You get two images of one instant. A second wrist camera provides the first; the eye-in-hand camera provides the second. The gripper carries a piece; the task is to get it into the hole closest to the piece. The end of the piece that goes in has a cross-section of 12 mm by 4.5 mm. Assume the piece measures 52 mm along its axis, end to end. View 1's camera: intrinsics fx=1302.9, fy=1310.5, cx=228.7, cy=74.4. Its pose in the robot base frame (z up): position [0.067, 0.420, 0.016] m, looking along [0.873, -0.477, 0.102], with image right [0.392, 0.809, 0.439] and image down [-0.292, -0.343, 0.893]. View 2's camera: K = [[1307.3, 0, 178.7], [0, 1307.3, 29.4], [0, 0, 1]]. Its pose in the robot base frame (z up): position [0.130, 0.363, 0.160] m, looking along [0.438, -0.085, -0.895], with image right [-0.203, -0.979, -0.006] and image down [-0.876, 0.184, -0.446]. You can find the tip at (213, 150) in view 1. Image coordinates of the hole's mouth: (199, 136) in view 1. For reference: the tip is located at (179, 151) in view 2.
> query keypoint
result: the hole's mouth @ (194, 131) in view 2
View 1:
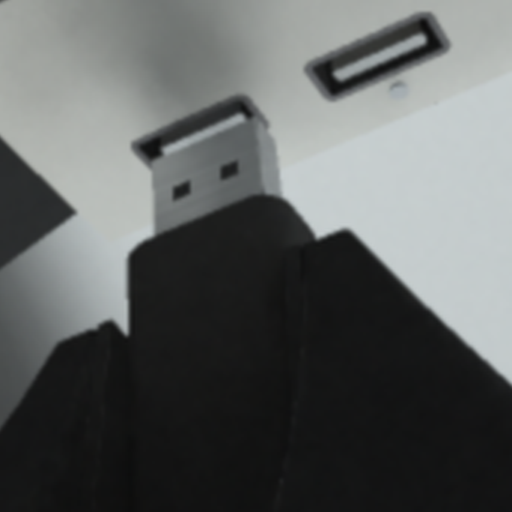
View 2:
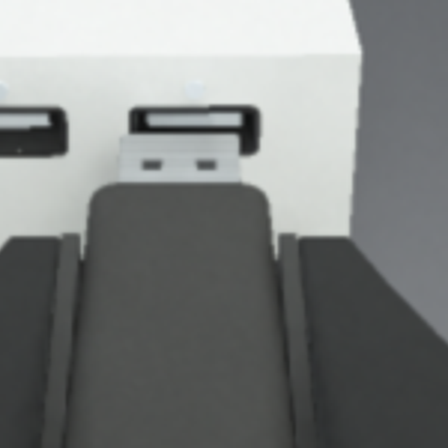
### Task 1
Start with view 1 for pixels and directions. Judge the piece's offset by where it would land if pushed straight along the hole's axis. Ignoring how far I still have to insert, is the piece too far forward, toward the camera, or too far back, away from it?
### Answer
It's too far forward.
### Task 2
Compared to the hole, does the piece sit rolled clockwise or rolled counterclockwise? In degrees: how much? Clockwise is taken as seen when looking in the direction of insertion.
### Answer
0°
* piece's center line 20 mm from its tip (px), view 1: (226, 315)
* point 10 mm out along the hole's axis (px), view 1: (205, 211)
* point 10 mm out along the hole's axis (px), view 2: (195, 187)
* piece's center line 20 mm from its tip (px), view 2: (179, 277)
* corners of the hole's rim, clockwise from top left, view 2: (134, 111), (254, 111), (253, 150), (135, 150)
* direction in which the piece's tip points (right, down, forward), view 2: [0.00, -0.48, 0.88]
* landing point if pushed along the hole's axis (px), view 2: (179, 134)
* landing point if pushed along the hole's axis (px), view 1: (211, 127)
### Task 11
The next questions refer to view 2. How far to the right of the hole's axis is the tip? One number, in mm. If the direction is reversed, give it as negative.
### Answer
-1.6
